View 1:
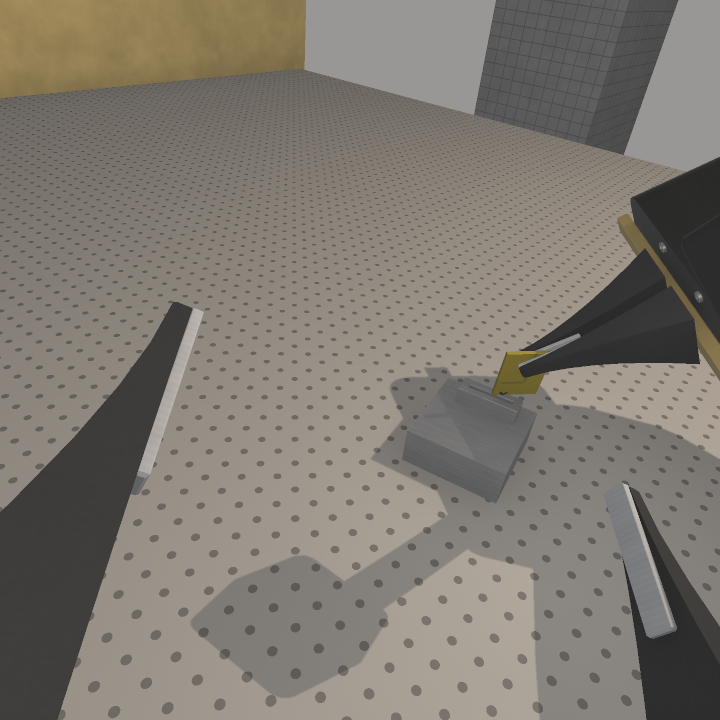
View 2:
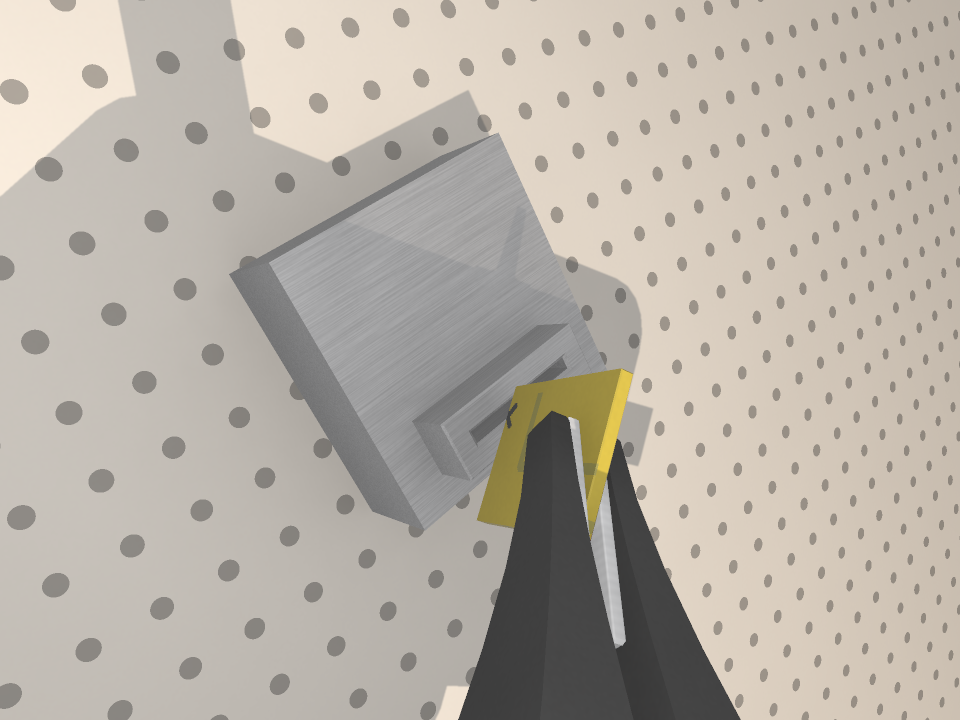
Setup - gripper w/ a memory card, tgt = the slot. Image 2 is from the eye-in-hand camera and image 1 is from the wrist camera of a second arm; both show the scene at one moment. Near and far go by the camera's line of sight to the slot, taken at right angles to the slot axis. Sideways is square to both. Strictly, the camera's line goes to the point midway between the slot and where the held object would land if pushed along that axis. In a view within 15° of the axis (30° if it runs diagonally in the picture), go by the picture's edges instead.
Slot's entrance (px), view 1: (490, 393)
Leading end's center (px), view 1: (513, 393)
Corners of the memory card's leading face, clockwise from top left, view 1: (491, 392), (534, 391), (535, 394), (492, 395)
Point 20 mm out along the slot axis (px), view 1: (499, 364)
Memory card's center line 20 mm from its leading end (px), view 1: (523, 368)
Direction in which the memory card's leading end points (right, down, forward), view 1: [-0.07, 0.67, 0.74]
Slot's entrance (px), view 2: (523, 398)
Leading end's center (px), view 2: (501, 453)
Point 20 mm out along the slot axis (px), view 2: (600, 404)
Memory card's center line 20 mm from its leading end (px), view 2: (561, 453)
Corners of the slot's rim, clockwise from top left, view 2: (473, 432), (564, 357), (569, 368), (479, 443)
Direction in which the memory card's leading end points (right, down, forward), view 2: [-0.42, 0.11, 0.90]
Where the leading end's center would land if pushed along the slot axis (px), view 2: (491, 452)
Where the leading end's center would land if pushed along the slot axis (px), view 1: (512, 397)
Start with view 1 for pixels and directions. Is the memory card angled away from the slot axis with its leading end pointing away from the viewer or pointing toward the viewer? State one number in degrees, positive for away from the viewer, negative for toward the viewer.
11
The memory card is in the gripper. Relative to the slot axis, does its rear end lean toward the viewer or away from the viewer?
Toward
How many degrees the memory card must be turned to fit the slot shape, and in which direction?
36° clockwise
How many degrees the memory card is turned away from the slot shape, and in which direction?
36° counterclockwise
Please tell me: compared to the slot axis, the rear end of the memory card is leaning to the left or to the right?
Right
